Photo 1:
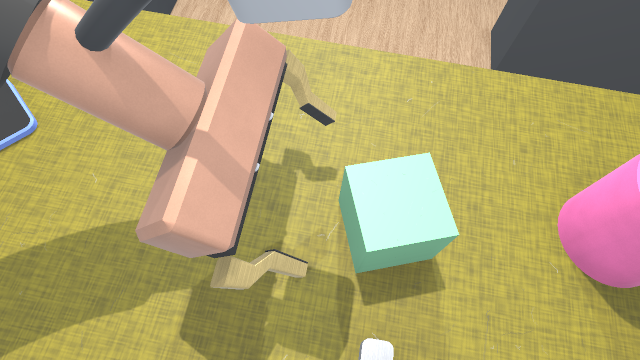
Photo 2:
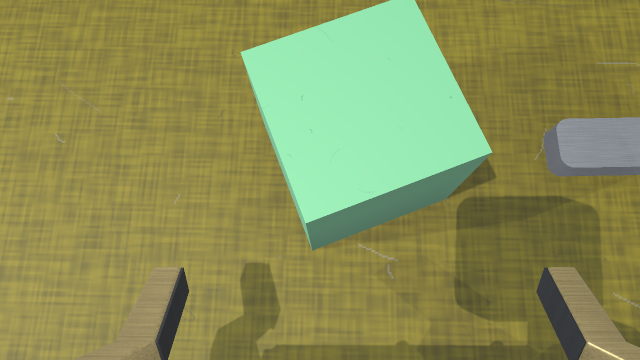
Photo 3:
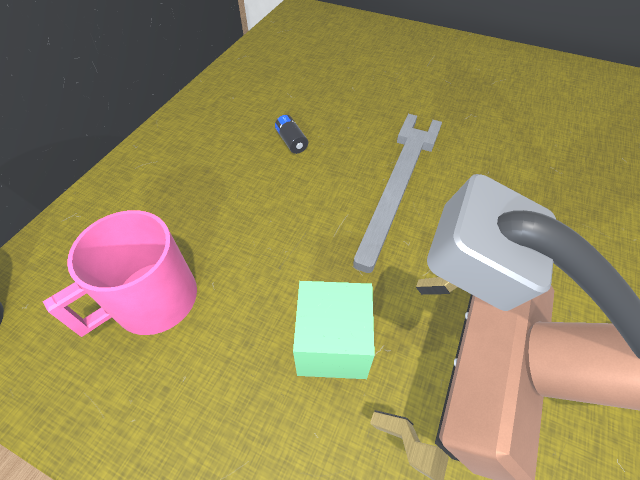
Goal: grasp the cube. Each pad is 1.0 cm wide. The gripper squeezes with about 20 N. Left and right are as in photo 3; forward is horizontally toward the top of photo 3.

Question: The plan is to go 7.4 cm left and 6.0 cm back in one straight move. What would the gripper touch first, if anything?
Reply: The cube
